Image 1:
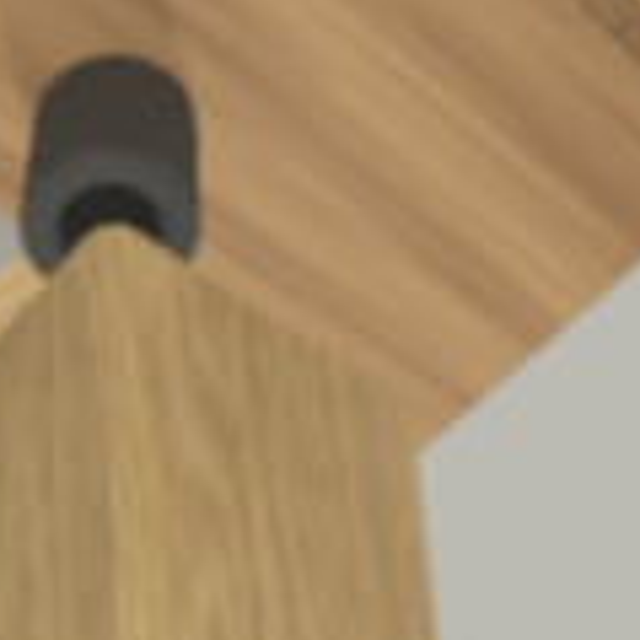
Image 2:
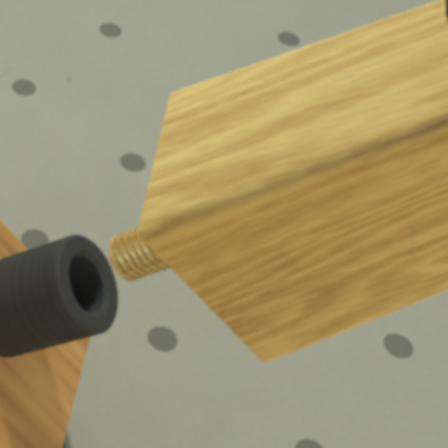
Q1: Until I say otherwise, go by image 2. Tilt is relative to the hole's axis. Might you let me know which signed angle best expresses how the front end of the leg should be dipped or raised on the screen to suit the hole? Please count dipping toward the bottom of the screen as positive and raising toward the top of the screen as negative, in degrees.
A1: -3°

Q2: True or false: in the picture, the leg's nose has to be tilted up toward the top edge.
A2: True

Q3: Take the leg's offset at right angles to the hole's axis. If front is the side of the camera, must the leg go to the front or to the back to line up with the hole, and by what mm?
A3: To the back, 1.6 mm.

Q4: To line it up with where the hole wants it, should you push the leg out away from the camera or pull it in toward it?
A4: Push out

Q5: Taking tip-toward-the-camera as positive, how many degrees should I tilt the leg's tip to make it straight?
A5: 3 degrees

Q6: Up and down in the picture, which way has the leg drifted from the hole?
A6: Up

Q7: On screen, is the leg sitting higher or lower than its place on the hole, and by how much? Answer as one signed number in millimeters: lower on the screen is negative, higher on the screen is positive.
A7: +1.7 mm

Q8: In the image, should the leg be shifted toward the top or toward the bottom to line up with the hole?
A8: Toward the bottom
